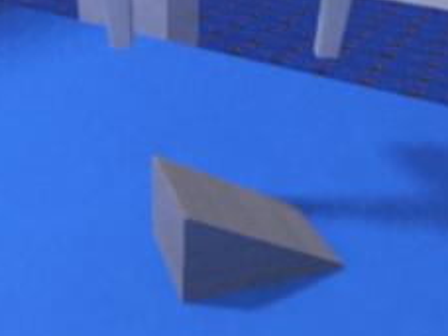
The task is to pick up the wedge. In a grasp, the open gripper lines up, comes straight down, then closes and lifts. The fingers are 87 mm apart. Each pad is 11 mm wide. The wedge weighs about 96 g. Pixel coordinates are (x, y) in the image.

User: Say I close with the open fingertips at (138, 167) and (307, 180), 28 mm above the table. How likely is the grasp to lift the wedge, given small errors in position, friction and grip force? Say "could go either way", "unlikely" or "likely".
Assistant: unlikely
